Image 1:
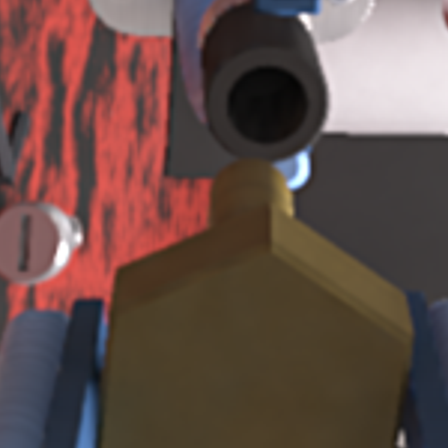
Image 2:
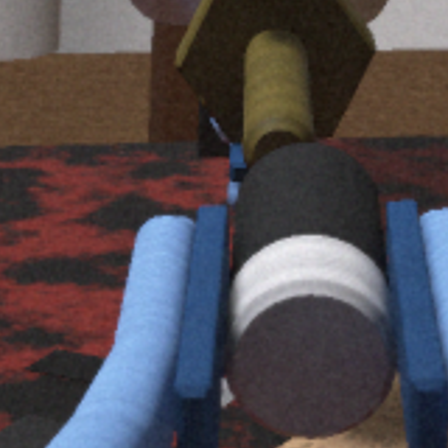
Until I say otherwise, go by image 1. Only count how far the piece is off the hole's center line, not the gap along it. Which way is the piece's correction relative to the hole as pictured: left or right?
Right
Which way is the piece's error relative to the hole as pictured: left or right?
Left
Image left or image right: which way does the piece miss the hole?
Image left
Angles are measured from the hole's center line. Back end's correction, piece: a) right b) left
a
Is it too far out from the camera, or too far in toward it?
Too far out from the camera, 2 mm.
